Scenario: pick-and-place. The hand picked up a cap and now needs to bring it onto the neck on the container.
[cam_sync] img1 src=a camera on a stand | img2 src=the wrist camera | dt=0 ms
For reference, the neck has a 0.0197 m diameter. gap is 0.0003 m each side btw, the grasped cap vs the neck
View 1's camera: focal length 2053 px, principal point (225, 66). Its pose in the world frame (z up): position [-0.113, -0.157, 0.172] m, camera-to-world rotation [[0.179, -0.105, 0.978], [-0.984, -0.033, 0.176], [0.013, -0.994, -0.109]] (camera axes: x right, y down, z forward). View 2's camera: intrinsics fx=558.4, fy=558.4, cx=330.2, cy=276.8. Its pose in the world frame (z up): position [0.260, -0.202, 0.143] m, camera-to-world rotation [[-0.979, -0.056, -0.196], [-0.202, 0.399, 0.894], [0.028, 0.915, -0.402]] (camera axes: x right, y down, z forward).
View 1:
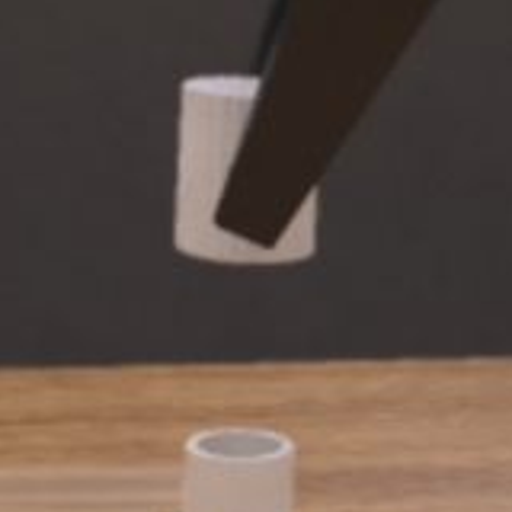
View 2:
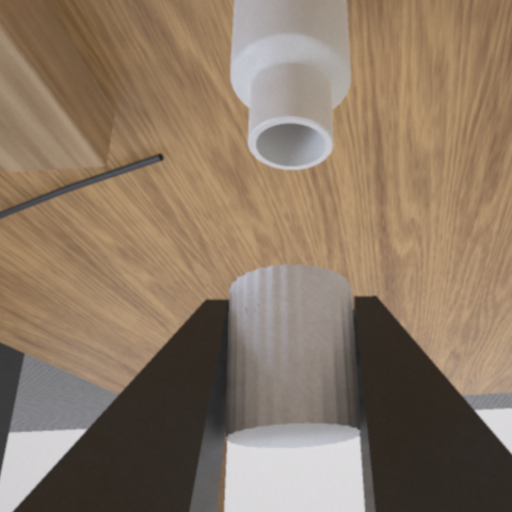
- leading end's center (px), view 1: (244, 247)
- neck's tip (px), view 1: (239, 444)
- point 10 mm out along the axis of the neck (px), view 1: (240, 390)
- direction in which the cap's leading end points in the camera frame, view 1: [-0.05, 0.99, 0.13]
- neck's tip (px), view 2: (291, 146)
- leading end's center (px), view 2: (290, 291)
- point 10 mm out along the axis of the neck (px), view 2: (291, 182)
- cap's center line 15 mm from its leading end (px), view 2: (292, 362)
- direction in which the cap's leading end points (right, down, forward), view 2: [-0.05, -0.90, 0.43]
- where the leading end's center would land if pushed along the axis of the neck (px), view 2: (290, 145)
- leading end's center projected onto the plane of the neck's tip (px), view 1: (241, 444)

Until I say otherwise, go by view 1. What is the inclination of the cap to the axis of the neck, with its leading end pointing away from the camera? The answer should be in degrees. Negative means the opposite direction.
1

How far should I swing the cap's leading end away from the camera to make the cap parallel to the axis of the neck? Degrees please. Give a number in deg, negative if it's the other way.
-1

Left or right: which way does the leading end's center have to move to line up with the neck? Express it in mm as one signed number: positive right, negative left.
0

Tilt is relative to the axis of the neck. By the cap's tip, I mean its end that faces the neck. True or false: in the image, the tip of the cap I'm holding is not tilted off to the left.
False

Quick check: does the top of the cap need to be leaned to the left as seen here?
Yes.
